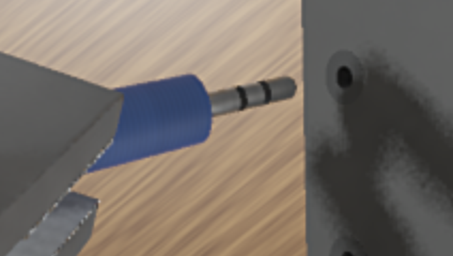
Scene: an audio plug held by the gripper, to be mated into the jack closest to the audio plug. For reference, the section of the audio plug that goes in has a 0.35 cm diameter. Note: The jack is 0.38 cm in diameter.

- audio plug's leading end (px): [291, 86]
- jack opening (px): [344, 77]
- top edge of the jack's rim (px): [343, 65]
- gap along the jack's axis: 10.5 mm
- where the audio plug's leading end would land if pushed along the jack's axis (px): [348, 78]
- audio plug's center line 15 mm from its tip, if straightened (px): [193, 100]
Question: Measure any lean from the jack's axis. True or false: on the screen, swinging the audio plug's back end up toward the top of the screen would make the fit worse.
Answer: False
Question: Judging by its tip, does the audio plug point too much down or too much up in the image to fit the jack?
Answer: up
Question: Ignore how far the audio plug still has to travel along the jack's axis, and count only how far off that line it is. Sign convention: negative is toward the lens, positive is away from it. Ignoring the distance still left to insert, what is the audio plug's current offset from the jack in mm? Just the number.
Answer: -0.8
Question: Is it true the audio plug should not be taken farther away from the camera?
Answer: No
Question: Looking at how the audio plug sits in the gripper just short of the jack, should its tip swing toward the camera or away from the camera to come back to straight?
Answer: Its tip should swing 8° away from the camera.
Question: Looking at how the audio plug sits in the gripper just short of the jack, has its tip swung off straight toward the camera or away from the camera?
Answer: Its tip has swung 8° toward the camera.
